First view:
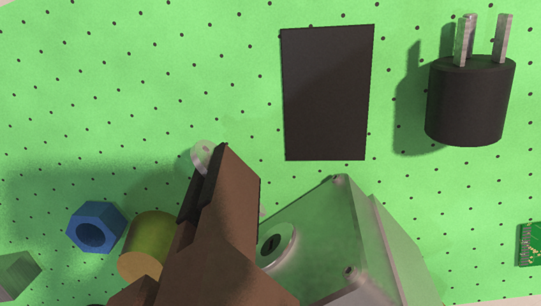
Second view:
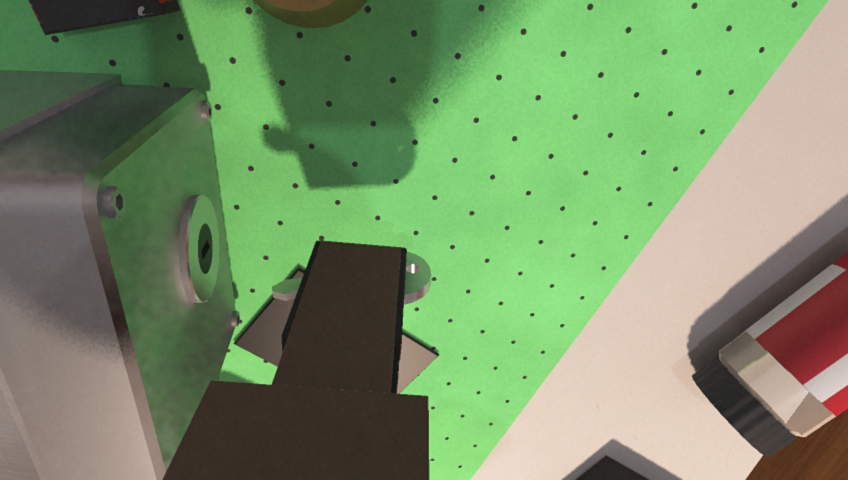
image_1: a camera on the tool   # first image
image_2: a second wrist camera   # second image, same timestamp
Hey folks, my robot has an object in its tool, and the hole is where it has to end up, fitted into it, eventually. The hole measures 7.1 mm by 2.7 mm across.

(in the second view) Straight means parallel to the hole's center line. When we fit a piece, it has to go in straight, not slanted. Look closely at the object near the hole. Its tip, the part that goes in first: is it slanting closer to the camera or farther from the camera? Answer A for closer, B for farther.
A
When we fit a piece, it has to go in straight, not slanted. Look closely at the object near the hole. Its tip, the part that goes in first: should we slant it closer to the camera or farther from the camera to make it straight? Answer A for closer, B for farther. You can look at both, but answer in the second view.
B
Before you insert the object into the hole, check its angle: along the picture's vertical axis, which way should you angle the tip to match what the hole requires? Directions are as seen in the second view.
Up
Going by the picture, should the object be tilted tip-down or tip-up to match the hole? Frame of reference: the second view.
tip-up
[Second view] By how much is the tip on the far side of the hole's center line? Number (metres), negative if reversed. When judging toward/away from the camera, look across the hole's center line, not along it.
0.0029
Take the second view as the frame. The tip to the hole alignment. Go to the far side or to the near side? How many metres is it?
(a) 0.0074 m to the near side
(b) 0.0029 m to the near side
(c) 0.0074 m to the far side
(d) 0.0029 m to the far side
b
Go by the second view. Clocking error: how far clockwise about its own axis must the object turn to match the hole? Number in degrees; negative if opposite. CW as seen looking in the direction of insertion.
2
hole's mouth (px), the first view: [270, 244]
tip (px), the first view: [264, 214]
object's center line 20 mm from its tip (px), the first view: [231, 180]
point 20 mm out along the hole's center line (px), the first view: [240, 216]
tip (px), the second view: [272, 292]
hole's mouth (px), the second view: [205, 248]
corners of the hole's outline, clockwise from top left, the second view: [208, 237], [209, 246], [202, 260], [200, 250]
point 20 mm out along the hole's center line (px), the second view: [289, 248]
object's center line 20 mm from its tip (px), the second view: [351, 281]
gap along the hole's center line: 0.0156 m
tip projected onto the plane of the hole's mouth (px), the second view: [208, 293]
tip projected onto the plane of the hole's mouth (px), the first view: [288, 238]
